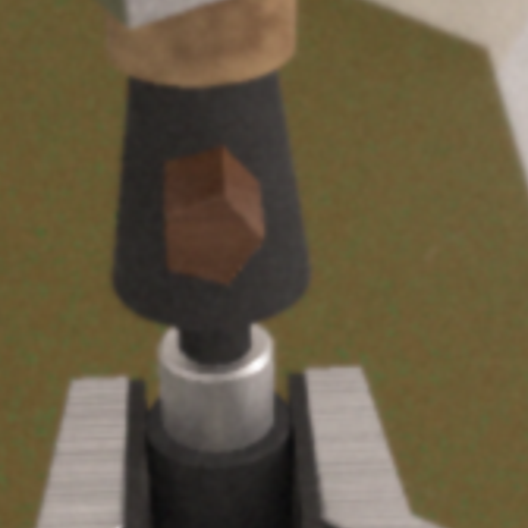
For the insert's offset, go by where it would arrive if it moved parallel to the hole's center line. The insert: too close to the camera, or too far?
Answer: Too close
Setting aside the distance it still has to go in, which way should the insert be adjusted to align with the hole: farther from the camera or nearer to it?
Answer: Farther
